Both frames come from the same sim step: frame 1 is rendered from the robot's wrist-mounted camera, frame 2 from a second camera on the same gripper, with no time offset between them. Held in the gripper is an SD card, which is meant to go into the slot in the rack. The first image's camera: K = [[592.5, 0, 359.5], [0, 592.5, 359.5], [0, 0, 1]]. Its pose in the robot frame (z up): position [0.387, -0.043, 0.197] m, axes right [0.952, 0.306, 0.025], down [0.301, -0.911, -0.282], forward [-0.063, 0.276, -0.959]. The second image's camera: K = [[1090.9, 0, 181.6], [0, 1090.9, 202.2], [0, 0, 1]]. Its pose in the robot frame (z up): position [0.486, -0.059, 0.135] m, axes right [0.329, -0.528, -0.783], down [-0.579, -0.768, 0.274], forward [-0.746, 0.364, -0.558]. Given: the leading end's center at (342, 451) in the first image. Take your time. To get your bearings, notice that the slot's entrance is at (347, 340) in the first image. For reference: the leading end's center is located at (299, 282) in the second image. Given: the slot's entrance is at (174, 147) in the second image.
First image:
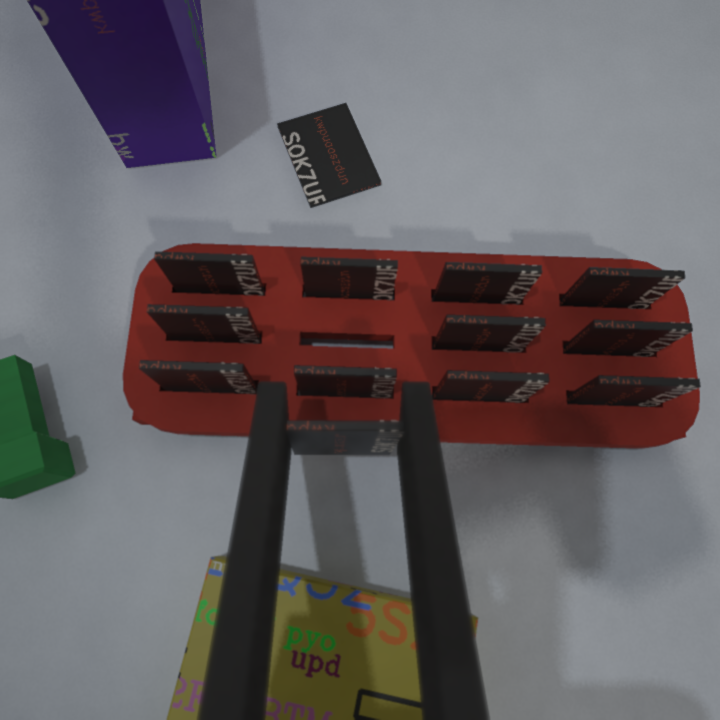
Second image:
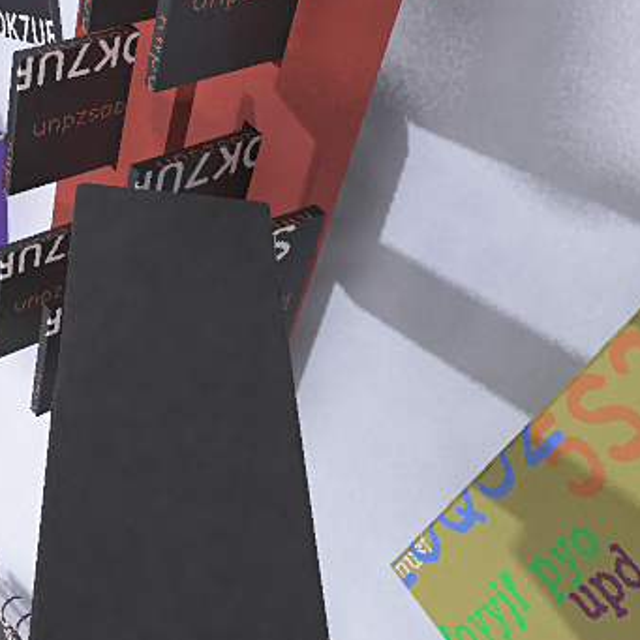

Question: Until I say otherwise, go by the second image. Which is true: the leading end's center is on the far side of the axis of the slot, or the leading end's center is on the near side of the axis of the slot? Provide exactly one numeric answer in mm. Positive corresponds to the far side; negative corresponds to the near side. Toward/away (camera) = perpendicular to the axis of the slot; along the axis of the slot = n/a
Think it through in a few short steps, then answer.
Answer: The second image: leading end at (299, 282), slot at (174, 147)
The first image: leading end at (342, 451), slot at (347, 340)
Let g be the gap along the axis, d the offset away from the second image's camera, and s the offset downward in the second image
s ≈ 23.2 mm
In the second image it looks -10.2 mm out along the axis: 0.82 g + 0.56 d - 0.05 s = -10.2
In the first image it looks -0.8 mm across the axis (right is positive): -0.75 d - 0.67 s = -0.8
Solving: g = 2.4 mm, d = -19.7 mm
So: -19.7
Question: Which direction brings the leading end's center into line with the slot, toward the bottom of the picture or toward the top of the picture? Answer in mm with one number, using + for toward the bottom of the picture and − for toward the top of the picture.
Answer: -23.2
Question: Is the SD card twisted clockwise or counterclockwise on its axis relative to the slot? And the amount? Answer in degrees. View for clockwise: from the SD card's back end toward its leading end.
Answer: 2° counterclockwise
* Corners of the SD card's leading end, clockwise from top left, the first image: (294, 446), (389, 446), (389, 455), (294, 455)
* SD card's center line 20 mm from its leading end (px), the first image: (344, 436)
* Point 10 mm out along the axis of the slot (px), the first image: (347, 327)
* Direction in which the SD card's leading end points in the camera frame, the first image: [-0.05, 0.31, 0.95]
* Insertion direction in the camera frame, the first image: [-0.03, 0.28, 0.96]
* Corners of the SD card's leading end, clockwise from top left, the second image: (316, 203), (327, 213), (284, 354), (274, 344)
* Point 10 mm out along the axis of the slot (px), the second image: (118, 165)
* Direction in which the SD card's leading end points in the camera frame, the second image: [0.79, -0.24, 0.56]
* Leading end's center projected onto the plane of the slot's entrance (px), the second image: (312, 276)
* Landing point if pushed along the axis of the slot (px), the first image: (342, 452)
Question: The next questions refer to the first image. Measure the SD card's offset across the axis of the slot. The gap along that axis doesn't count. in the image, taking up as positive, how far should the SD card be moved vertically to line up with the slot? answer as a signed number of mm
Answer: +30.3 mm
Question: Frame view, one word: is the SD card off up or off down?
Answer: down
